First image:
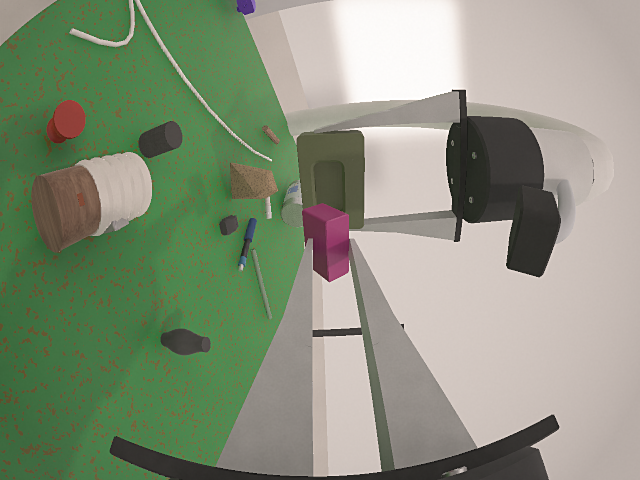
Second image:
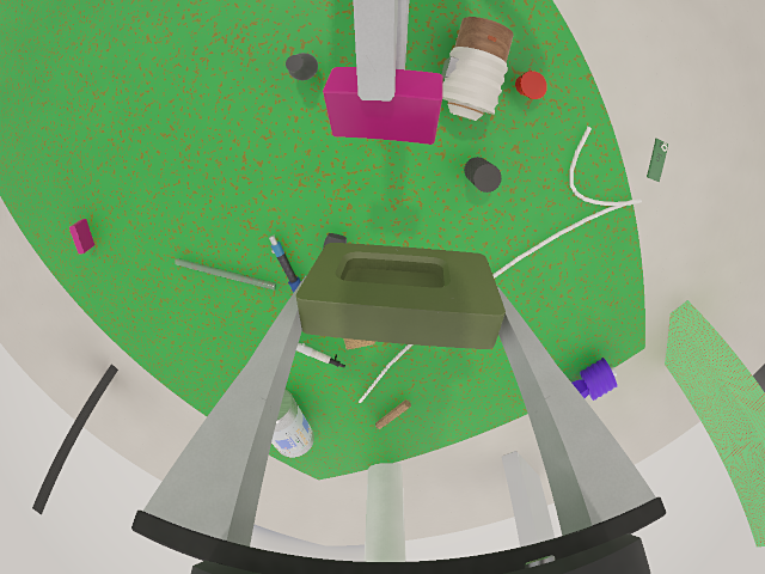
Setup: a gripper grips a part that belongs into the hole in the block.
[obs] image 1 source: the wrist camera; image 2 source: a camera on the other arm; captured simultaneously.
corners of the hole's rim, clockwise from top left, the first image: (312, 163), (341, 162), (343, 214), (316, 215)
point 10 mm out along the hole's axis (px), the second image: (394, 245)
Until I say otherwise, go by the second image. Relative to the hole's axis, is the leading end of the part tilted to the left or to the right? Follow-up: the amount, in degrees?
right, 1 degree
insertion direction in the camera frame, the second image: [-0.02, 0.83, 0.55]
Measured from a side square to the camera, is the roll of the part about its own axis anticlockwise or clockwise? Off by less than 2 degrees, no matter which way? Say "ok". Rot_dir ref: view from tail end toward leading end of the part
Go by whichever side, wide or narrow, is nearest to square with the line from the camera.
clockwise
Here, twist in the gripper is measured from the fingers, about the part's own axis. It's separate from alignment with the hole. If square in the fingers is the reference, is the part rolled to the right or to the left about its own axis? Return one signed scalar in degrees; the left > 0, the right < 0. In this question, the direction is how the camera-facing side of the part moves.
-5
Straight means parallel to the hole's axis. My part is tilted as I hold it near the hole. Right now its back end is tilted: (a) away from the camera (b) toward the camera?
b
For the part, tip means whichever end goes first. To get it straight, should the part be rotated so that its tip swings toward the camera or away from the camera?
Toward the camera
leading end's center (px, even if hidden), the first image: (315, 235)
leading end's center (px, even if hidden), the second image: (384, 125)
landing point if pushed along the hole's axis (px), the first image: (322, 196)
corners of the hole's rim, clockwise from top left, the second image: (348, 253), (443, 260), (446, 285), (338, 277)
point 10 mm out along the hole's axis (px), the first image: (327, 195)
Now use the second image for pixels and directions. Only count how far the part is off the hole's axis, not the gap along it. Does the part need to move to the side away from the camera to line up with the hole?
No
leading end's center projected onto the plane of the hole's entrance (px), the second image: (381, 261)
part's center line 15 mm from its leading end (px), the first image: (331, 245)
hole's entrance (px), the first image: (328, 190)
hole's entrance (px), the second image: (393, 268)
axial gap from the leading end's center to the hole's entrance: 55 mm
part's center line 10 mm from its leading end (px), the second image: (384, 105)
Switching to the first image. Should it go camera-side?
Yes.
